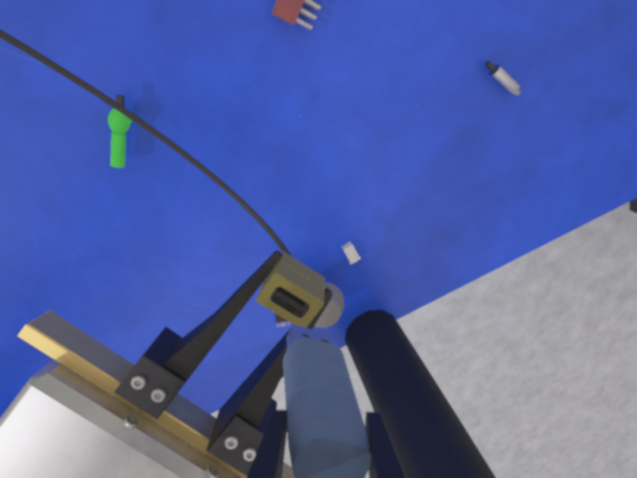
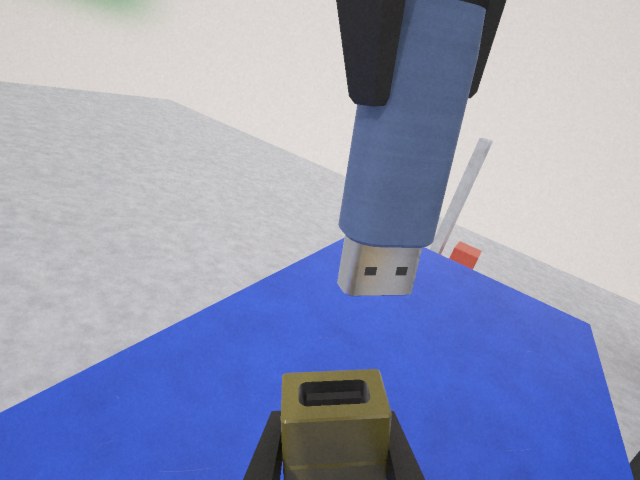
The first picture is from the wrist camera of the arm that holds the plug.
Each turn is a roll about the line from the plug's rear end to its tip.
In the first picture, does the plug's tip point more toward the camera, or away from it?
away

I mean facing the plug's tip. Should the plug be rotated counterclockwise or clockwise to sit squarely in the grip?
clockwise

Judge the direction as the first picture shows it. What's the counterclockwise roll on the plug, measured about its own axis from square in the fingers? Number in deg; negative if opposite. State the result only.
-21

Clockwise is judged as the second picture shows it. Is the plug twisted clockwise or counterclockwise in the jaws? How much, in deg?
clockwise, 21°

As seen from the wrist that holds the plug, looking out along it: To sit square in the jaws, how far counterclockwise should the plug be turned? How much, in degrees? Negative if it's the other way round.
21
